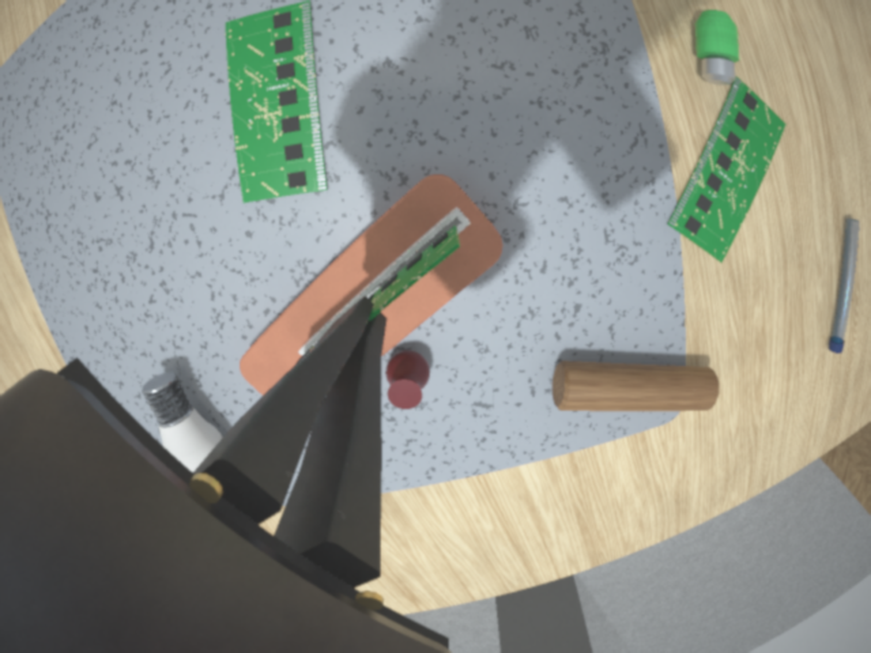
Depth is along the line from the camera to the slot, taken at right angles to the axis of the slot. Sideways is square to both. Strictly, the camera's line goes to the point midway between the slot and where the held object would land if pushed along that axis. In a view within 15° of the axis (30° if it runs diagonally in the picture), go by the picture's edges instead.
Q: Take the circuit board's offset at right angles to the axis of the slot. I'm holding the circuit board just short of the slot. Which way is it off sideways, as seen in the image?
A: Left.
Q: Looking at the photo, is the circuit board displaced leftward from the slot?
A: Yes
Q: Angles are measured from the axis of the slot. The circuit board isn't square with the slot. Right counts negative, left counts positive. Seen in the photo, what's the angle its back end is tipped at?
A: 2°
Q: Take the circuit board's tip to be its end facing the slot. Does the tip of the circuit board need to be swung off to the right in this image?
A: No.
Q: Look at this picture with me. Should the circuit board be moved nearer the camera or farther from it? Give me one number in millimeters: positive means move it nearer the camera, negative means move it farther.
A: +1.5 mm
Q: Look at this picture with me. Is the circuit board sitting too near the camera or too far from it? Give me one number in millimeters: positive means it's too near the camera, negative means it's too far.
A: -1.5 mm
